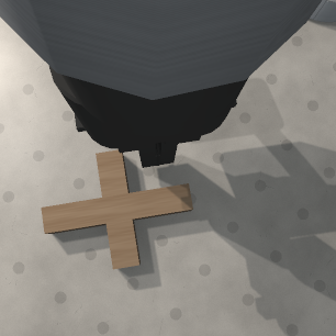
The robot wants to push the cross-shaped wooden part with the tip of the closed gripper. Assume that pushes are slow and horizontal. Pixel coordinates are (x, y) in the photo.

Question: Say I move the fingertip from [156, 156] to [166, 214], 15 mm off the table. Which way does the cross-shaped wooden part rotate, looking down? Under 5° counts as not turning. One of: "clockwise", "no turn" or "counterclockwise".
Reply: clockwise
